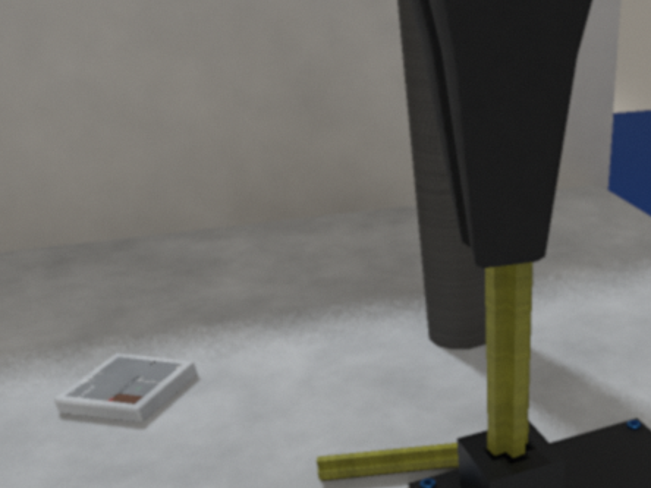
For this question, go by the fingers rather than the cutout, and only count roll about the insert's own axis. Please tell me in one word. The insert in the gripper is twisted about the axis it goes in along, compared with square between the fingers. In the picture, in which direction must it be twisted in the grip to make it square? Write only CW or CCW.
CW
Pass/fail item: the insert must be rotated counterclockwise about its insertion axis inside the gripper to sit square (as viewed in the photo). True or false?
False
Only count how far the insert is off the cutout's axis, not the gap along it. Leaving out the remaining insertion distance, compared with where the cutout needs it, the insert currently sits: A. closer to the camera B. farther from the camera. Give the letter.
B
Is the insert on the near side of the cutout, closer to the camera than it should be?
No
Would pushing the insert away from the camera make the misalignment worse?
Yes
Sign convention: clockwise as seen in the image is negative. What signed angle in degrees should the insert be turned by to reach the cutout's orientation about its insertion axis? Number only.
-9
